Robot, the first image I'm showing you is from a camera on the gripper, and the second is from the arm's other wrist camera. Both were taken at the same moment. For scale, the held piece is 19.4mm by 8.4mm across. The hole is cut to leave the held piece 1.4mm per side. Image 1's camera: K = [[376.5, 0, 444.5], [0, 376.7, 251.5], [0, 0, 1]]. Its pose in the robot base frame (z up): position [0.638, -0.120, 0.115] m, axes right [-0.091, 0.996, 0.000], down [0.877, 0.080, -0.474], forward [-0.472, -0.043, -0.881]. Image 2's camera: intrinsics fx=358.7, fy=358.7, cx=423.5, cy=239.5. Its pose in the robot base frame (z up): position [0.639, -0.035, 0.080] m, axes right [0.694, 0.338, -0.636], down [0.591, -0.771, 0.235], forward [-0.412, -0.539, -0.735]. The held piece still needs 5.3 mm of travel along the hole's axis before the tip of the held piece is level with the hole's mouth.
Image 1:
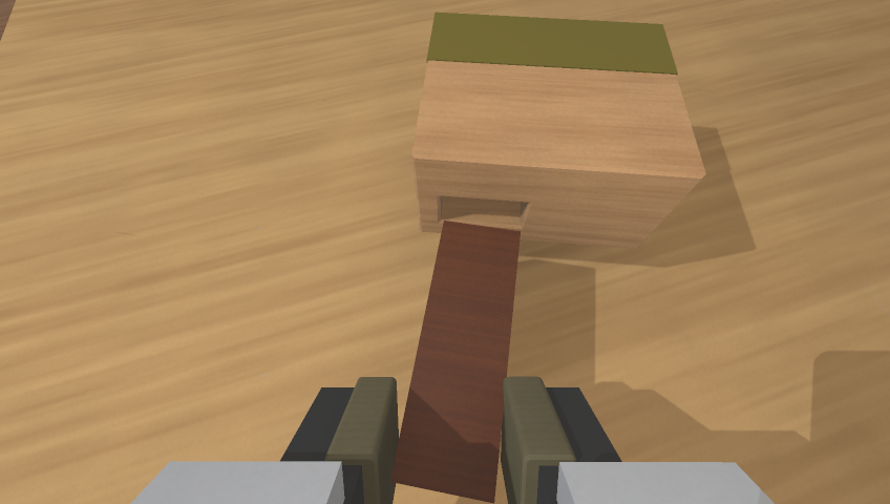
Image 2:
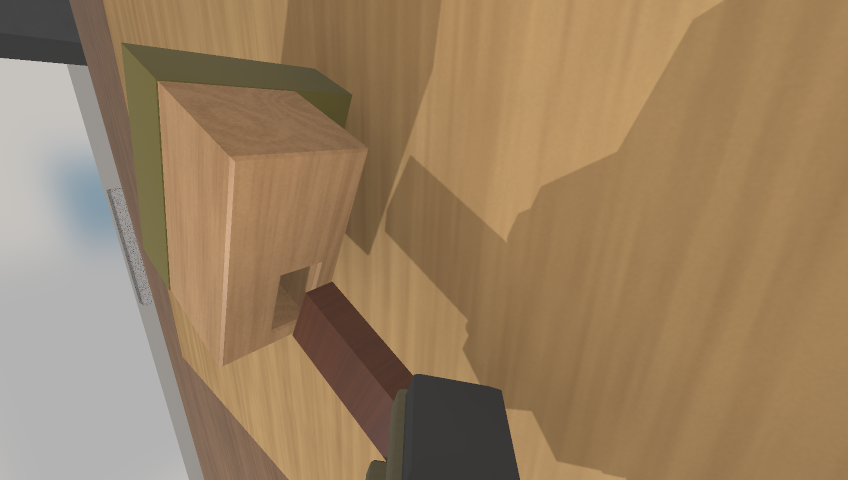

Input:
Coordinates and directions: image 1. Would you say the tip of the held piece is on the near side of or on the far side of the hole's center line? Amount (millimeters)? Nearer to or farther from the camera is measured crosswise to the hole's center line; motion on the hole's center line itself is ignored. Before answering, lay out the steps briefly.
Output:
Image 1: leading end at (480, 234), hole at (482, 213)
Image 2: leading end at (311, 309), hole at (295, 298)
Let g be the gap along the axis, d the offset away from image 1's camera, and s the offset to the right in image 1
s ≈ -0.1 mm
In image 1 it looks 5.4 mm out along the axis: 0.83 g + 0.57 d = 5.4
In image 2 it looks 1.5 mm across the axis (right is positive): 0.89 d + 0.46 s = 1.5
Solving: g = 5.3 mm, d = 1.7 mm
Answer: 1.7 mm to the far side

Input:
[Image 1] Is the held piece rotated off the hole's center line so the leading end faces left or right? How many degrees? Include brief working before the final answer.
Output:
Leading end at (480, 234)
50 mm back along its center line: (448, 446)
If it were straight, that would be at (469, 449)
The difference has a component of 20.9 px left
At about 5.02 px/mm, that's 20.9 / 5.02 = 4.2 mm
Its back end leans asin(4.2 / 50) = 5° that way, so its leading end points right
Answer: 5 degrees right

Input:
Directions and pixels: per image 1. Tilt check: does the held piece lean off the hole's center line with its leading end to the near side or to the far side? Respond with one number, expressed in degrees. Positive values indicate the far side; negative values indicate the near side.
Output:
-1
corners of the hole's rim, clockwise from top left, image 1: (440, 197), (528, 204), (520, 227), (440, 221)
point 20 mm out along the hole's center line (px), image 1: (478, 282)
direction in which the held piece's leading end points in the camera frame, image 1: [0.17, -0.88, 0.44]
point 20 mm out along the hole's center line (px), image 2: (337, 349)
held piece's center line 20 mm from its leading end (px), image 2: (355, 363)
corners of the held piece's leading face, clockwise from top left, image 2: (305, 292), (332, 281), (316, 322), (292, 335)
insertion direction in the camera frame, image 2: [-0.69, -0.59, 0.41]
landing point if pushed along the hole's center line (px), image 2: (301, 296)
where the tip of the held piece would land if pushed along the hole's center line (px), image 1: (481, 216)
